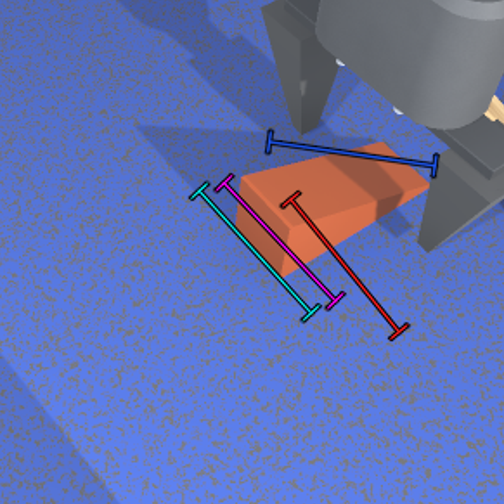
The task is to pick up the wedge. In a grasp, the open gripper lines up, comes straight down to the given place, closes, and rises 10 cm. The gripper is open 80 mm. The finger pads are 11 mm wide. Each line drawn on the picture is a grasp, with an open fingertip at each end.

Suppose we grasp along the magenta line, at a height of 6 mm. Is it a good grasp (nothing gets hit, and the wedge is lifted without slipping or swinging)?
Yes.
